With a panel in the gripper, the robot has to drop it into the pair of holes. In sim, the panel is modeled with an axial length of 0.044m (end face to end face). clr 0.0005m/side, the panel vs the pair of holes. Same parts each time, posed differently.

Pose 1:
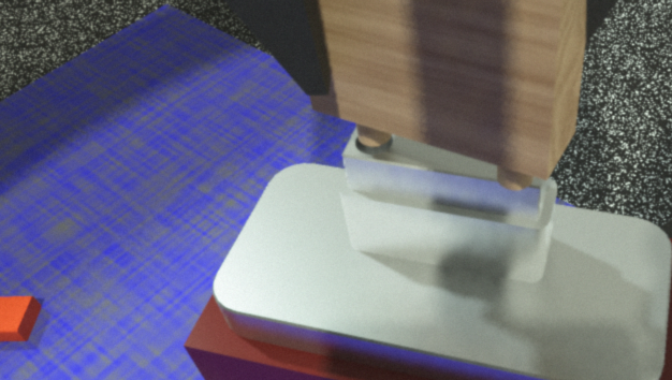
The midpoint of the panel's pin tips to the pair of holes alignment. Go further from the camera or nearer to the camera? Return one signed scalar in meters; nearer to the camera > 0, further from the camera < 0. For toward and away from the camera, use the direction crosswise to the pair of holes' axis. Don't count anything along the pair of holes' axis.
-0.0041
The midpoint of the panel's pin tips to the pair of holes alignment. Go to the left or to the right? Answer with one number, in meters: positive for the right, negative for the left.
0.0006
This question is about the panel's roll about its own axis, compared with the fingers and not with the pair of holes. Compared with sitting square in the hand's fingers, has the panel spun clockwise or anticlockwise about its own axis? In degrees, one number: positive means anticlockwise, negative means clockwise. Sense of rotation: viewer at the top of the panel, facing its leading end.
-29
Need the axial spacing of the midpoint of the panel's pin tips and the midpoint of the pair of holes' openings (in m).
0.0026

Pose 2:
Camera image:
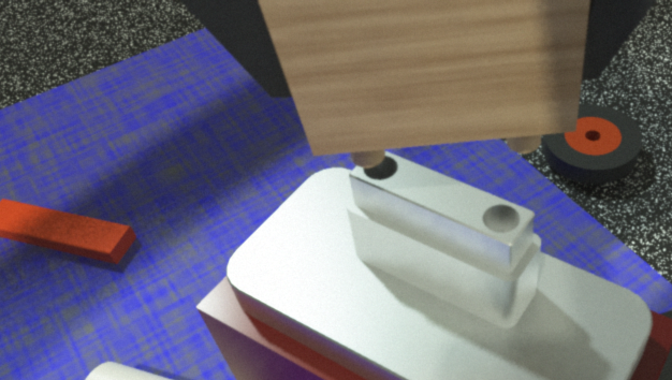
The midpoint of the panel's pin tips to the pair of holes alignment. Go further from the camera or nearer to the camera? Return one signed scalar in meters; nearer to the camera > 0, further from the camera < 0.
-0.0028
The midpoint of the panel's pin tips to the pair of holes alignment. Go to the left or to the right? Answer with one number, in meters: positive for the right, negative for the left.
-0.0019
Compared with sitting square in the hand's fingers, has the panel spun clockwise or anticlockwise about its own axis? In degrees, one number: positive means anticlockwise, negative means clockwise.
0
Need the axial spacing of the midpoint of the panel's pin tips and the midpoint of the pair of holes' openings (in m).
0.0145
